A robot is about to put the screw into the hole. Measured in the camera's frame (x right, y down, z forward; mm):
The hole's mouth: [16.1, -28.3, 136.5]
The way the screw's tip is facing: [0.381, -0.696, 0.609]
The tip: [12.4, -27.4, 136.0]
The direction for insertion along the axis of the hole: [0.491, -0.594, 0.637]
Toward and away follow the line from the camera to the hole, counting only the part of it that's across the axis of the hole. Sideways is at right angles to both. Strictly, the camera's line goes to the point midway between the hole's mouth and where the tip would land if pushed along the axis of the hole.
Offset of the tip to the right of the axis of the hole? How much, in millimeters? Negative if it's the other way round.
-2.1
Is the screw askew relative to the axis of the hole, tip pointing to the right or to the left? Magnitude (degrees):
Left, 9°
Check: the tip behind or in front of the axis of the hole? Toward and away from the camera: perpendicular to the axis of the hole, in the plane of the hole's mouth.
Behind
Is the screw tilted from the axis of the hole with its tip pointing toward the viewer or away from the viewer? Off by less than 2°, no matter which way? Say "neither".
neither
